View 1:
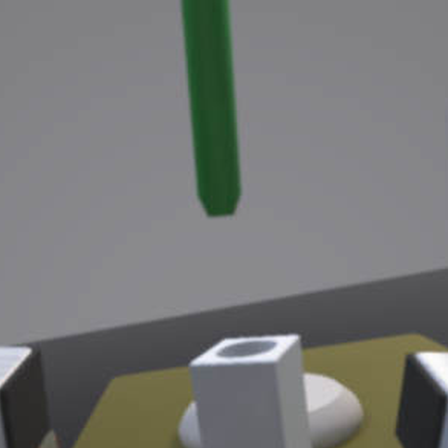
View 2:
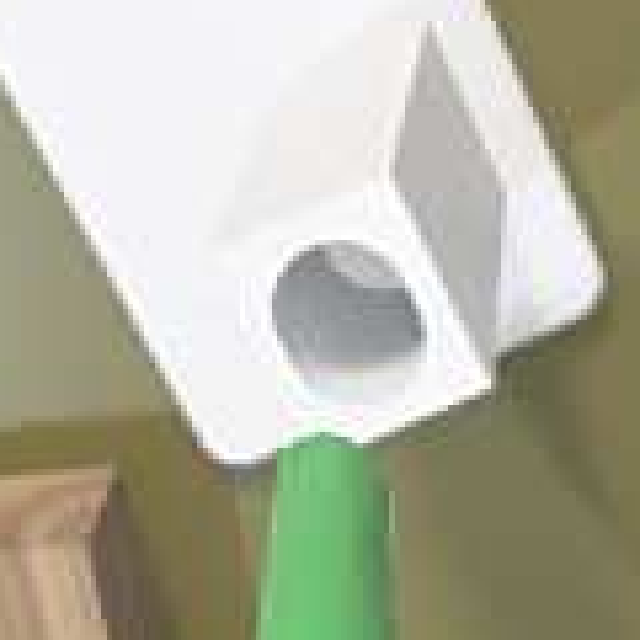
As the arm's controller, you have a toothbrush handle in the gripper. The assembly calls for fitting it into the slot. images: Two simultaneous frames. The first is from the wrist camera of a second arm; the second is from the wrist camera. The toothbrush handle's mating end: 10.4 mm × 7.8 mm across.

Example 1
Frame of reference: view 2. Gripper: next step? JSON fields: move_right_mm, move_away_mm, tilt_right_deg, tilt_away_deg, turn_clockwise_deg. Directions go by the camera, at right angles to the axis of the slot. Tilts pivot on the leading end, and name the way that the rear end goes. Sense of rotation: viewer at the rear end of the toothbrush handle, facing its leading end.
{"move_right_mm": -1.7, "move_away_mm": -2.9, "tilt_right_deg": -3, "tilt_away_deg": 2, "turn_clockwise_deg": 3}
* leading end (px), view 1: (221, 216)
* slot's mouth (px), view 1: (246, 348)
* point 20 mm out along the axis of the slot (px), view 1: (234, 254)
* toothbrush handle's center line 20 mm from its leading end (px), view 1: (213, 105)
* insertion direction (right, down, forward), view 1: [0.14, 0.96, 0.24]
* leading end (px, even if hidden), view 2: (335, 476)
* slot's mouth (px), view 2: (349, 325)
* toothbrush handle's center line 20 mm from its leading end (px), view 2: (330, 572)
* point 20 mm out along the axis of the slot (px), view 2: (330, 403)
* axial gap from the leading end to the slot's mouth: 28 mm
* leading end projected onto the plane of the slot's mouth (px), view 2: (361, 360)
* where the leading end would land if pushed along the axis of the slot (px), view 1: (239, 352)

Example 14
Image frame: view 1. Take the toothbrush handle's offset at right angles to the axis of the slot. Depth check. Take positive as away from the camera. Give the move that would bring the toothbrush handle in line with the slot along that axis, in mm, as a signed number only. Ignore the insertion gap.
+3

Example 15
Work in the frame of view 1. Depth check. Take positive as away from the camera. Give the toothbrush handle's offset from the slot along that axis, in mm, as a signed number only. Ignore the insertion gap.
-3
